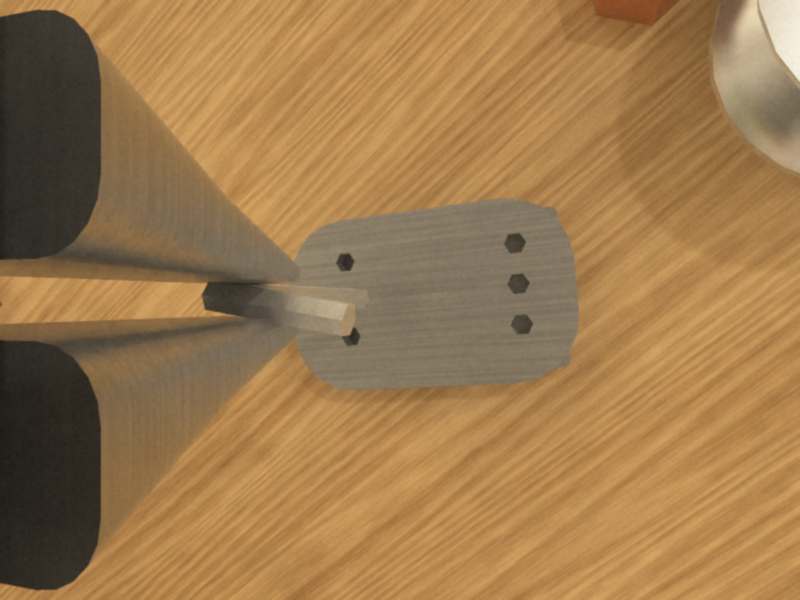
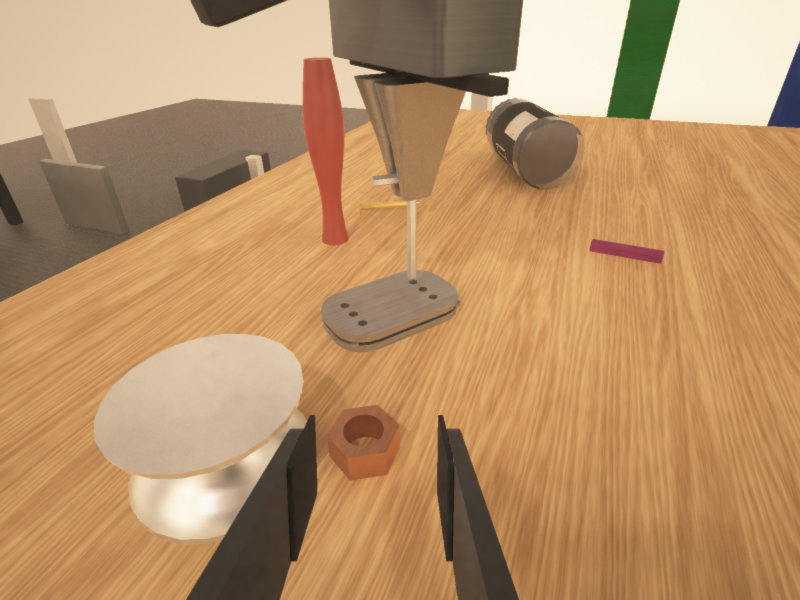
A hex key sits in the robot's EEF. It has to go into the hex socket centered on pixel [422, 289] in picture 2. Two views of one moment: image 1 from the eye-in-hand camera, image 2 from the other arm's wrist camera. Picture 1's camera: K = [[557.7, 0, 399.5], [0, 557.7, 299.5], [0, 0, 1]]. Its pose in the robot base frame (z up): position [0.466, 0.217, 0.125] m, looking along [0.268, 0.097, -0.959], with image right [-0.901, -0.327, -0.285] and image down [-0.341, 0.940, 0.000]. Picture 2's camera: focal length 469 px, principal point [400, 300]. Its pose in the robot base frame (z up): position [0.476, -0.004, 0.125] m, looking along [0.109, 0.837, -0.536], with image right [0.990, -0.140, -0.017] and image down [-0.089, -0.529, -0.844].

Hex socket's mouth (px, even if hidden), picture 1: [348, 299]
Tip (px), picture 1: [360, 298]
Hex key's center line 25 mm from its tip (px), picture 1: [320, 298]
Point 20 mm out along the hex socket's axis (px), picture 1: [318, 299]
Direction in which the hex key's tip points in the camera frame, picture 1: [0.29, 0.00, 0.96]
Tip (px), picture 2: [411, 277]
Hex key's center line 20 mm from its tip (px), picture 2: [411, 246]
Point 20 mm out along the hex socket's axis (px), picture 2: [423, 260]
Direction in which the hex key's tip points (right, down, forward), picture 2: [0.02, 0.84, 0.54]
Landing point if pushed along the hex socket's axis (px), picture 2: [411, 292]
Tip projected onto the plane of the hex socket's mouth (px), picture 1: [373, 298]
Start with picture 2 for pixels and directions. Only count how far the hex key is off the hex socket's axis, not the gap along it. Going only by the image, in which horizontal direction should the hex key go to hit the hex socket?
Rightward
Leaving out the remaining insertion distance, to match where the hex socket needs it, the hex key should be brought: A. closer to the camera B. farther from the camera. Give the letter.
B
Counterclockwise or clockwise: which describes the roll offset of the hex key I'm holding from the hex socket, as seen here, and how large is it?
Clockwise, 14°.
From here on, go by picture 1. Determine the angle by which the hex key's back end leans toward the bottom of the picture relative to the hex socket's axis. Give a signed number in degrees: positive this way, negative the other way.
0
